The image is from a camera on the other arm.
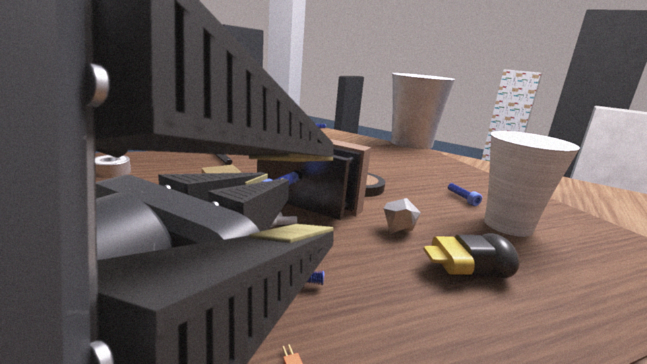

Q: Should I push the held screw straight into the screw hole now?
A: Yes. It's lined up and straight, so push it straight in.
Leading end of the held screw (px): [294, 177]
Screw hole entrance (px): [297, 175]
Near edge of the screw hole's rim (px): [301, 174]
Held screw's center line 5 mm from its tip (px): [290, 178]
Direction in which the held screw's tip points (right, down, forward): [0.49, -0.26, 0.83]
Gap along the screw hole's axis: 3.8 mm
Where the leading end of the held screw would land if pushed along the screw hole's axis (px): [297, 175]
